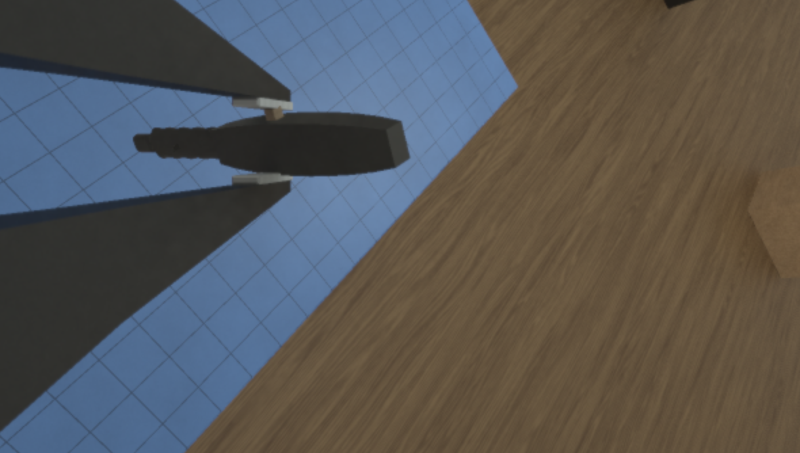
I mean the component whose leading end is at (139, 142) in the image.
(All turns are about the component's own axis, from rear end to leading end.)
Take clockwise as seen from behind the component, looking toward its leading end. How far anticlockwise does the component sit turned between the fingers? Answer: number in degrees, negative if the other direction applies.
21
